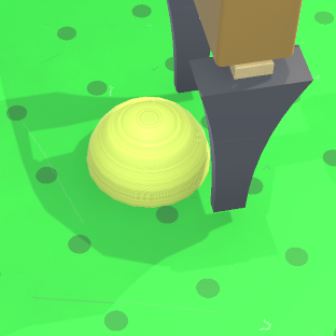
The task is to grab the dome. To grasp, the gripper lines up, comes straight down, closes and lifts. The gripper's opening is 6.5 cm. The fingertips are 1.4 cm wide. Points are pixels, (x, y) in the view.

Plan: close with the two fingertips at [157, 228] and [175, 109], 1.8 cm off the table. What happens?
A finger hits the dome on the way in.
